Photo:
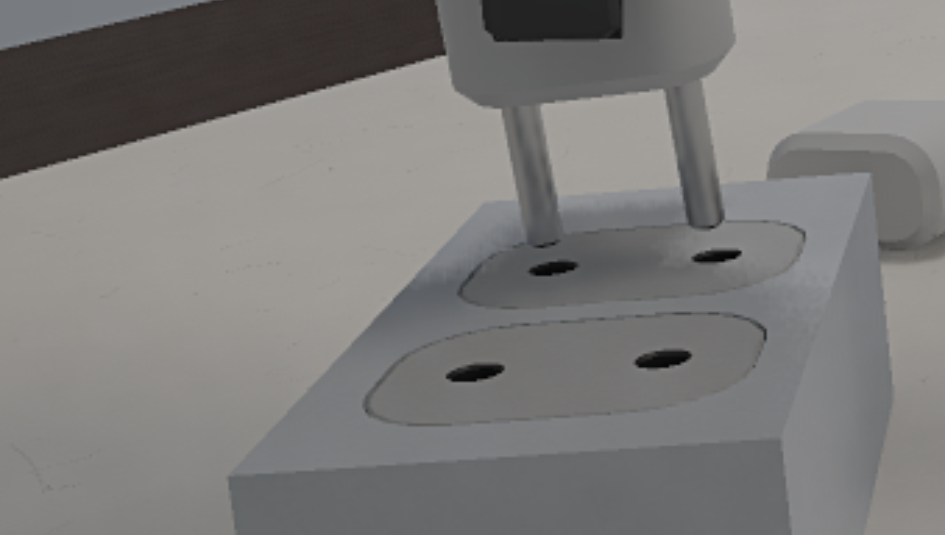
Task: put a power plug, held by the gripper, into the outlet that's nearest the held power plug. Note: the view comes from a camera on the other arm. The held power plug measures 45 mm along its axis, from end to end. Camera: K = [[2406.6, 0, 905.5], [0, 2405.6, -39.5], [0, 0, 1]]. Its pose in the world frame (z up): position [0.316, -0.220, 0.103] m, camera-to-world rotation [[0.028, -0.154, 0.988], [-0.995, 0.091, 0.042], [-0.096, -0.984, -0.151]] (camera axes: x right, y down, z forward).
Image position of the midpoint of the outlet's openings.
(634,262)

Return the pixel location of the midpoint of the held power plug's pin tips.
(626,234)

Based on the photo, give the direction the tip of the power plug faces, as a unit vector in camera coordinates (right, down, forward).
[0.15, 0.97, 0.20]

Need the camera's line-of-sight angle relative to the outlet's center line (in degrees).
75°

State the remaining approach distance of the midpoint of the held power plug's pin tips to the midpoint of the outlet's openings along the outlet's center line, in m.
0.0036 m

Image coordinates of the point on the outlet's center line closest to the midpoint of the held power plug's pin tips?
(631,231)

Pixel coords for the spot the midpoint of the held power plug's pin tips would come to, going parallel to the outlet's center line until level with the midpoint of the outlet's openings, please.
(629,264)

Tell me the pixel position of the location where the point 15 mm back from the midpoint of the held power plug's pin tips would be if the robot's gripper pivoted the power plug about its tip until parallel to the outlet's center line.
(611,105)

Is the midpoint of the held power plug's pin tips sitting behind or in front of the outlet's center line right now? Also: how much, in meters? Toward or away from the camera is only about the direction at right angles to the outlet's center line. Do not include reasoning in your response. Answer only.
in front, 0.0009 m

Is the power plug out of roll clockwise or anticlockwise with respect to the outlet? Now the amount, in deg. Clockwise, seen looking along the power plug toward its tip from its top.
clockwise, 3°

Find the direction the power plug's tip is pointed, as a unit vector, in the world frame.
[0.05, -0.05, -1.00]

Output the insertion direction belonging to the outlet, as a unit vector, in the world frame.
[0.00, 0.00, -1.00]

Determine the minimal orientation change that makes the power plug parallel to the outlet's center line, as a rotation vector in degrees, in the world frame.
[3, 3, 0]

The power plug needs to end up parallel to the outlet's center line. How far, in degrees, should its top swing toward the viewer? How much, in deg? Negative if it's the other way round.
-2

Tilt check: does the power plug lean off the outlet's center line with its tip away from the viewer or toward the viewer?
away

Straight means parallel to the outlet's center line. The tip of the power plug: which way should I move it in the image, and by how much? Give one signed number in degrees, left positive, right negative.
3°
